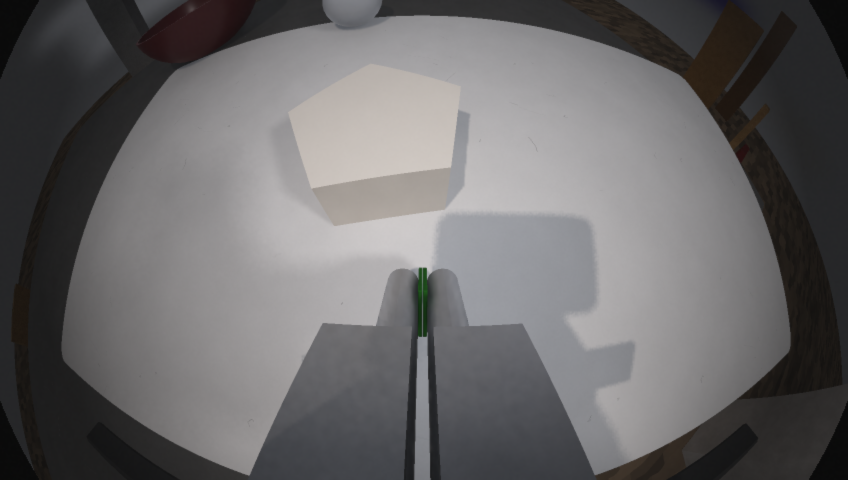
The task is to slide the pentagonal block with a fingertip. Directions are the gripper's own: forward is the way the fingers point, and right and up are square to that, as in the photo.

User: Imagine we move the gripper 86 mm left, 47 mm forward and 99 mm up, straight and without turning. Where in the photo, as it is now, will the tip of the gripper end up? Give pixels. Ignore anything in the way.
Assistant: (263, 71)

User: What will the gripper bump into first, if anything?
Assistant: The pentagonal block

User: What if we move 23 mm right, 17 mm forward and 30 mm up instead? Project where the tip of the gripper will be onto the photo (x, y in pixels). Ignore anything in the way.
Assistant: (481, 199)
